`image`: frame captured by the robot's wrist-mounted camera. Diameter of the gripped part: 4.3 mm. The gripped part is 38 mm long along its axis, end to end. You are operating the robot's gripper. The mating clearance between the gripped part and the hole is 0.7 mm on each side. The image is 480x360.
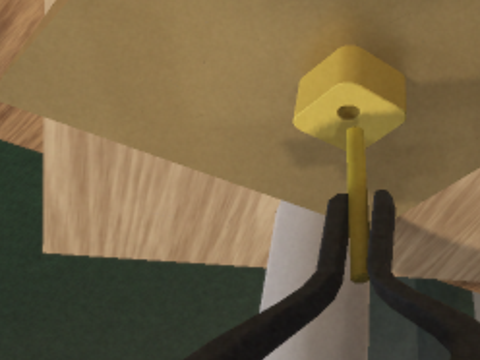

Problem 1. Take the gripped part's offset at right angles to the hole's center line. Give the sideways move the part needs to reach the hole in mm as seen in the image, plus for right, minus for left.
-2 mm

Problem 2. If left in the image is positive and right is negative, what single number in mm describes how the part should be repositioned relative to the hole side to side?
+2 mm

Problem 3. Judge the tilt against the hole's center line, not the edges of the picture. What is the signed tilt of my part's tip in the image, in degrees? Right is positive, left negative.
-4.4°

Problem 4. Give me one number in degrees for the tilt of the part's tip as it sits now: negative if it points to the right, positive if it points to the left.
+4.4°
